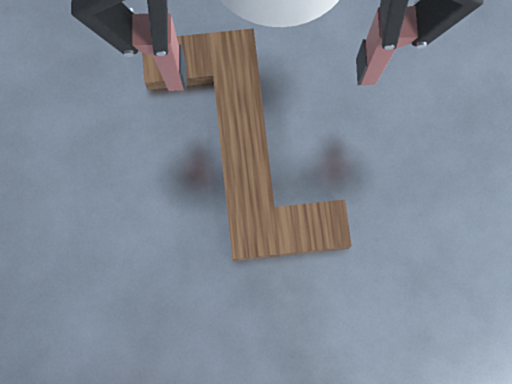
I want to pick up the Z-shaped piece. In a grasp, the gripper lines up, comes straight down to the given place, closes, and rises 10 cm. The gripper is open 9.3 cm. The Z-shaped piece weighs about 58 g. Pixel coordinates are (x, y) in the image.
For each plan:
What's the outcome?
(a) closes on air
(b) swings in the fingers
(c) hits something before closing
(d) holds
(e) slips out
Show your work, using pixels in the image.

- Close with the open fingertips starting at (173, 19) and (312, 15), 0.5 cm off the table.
Way in: clear.
Between the pads: nothing. They close 0.4 cm to the side of it.
Answer: a
